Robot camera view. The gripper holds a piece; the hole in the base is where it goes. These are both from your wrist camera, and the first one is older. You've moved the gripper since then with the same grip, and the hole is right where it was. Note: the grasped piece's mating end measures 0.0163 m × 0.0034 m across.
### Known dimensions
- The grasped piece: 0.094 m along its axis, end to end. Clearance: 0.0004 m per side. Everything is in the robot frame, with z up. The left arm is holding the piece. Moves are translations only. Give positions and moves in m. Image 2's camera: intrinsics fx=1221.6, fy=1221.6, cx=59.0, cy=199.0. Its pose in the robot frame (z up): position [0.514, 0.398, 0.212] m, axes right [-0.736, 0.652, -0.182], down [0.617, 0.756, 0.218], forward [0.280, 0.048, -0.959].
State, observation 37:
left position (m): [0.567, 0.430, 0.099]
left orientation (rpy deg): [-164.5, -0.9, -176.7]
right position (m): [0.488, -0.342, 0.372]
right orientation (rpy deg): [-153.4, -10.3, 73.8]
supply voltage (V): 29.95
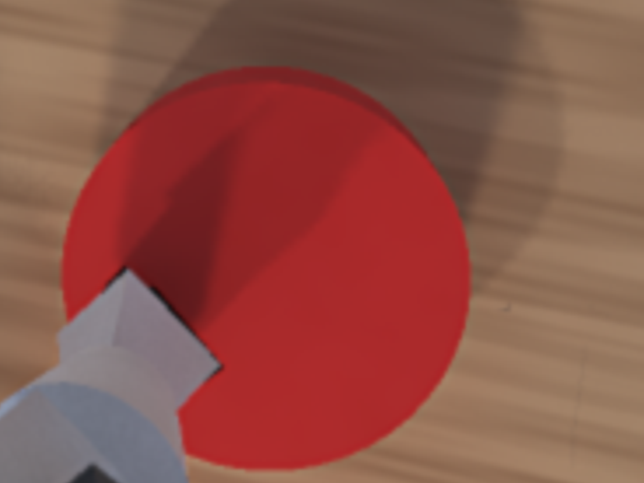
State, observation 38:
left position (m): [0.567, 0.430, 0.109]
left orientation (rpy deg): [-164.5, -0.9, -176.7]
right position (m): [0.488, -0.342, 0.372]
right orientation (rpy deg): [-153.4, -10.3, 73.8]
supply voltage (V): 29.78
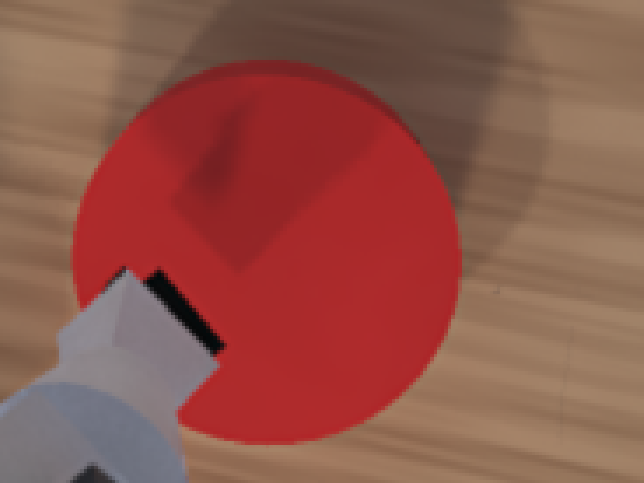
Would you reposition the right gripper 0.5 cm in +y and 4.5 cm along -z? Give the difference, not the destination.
[0.000, 0.005, -0.045]
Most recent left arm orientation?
[-164.5, -0.9, -176.7]
